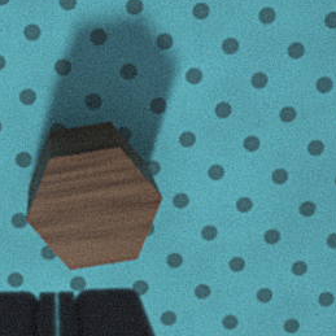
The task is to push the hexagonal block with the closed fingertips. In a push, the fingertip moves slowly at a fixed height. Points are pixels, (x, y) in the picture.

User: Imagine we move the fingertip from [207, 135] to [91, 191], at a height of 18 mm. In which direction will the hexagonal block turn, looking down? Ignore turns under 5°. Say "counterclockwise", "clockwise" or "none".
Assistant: none

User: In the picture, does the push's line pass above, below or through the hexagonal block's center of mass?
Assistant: Through it

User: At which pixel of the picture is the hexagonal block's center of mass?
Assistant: [91, 192]

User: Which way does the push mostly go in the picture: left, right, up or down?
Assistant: left
